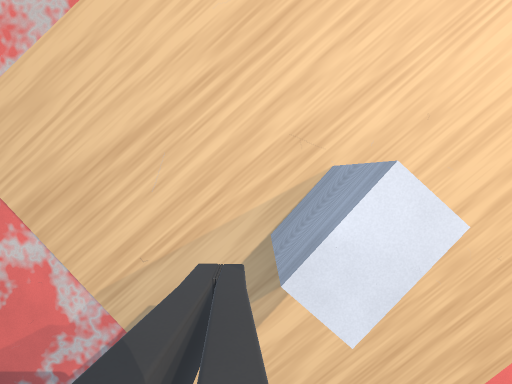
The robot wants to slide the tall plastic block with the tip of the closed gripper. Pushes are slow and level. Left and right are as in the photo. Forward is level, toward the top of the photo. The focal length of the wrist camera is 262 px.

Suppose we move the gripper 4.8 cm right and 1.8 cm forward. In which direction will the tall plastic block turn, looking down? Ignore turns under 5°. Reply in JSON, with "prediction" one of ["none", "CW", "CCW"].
{"prediction": "none"}

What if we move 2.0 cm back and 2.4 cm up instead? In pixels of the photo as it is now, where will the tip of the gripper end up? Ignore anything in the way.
[211, 375]

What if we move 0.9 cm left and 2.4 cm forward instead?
[199, 234]

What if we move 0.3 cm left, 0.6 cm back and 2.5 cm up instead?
[200, 337]

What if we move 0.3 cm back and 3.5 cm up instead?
[204, 351]

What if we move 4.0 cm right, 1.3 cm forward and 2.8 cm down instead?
[303, 242]
